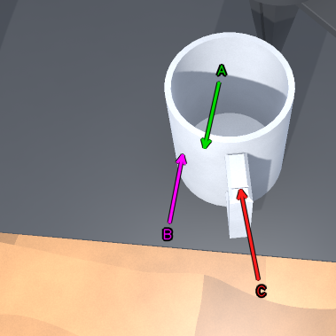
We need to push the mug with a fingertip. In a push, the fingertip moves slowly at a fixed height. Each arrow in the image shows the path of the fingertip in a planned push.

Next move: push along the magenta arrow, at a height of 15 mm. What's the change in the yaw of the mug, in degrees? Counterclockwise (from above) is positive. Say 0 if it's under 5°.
-29
